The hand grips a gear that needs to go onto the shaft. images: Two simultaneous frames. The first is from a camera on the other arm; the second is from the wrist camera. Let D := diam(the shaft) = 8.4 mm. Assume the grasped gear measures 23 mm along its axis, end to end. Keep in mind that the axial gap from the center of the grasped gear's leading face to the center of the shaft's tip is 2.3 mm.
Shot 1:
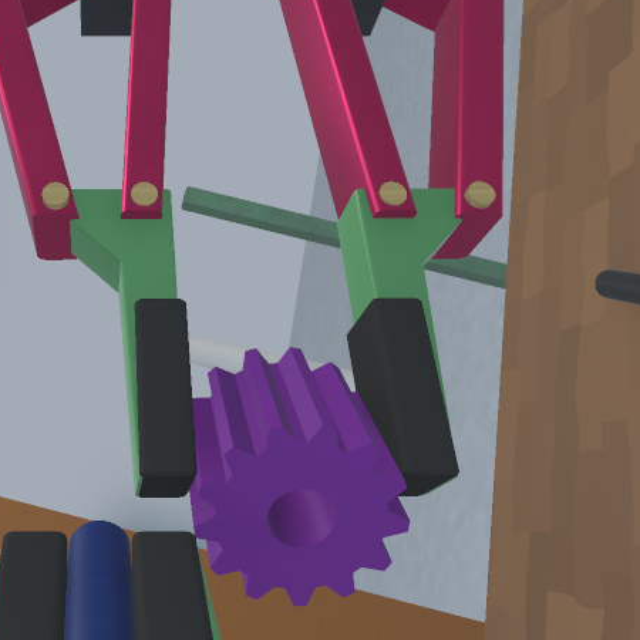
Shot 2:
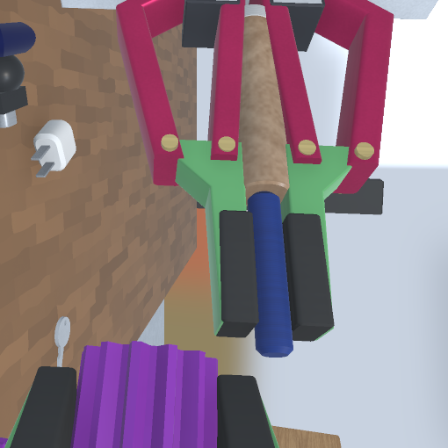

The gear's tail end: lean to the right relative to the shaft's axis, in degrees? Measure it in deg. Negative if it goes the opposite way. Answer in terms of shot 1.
2
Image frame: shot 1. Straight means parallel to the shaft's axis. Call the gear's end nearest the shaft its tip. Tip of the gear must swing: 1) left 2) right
2
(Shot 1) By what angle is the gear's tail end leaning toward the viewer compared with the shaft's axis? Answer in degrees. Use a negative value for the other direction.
1
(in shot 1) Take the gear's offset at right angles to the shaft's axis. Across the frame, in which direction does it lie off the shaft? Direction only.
right
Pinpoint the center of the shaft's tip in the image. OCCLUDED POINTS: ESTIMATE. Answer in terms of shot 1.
(99, 540)
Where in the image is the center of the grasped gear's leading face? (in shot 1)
(301, 518)
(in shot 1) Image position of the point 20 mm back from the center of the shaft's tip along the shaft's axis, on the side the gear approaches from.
(99, 459)
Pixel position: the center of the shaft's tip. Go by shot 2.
(274, 355)
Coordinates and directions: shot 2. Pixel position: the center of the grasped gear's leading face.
(149, 357)
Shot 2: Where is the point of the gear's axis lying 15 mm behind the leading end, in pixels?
(144, 432)
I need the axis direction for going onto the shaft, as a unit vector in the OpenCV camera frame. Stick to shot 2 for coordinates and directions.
[0.05, -0.87, 0.48]
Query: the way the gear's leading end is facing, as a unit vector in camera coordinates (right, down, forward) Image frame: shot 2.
[0.08, -0.86, 0.50]
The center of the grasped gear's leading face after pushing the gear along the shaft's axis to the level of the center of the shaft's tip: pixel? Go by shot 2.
(149, 346)
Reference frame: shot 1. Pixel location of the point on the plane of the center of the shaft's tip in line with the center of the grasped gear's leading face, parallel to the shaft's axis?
(305, 529)
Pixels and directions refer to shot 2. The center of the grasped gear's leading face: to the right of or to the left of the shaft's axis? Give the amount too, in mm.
left, 28 mm
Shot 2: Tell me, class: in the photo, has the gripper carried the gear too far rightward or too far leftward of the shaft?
It has carried it too far leftward.
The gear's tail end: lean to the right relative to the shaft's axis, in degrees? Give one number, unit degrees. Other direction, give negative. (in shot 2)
-2
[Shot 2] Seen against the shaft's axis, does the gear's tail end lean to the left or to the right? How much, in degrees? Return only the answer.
left, 2 degrees
